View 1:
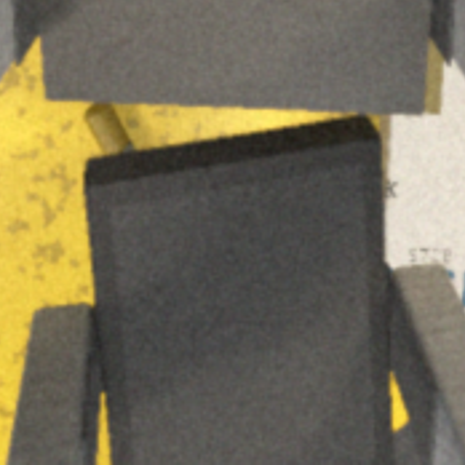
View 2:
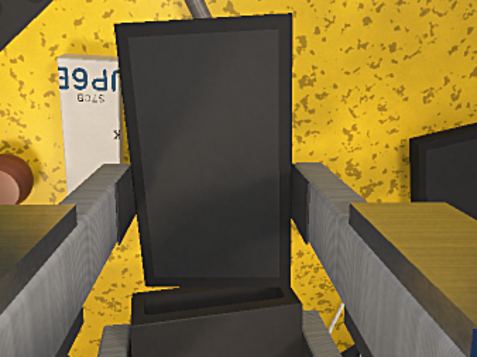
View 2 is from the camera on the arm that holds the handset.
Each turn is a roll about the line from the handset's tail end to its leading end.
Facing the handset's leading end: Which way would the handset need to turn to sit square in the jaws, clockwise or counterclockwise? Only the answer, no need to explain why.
Clockwise
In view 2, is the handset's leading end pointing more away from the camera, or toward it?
Away
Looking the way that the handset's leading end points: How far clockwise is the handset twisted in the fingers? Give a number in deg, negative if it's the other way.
3
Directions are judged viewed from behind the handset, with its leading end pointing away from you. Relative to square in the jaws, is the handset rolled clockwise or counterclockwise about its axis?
Clockwise
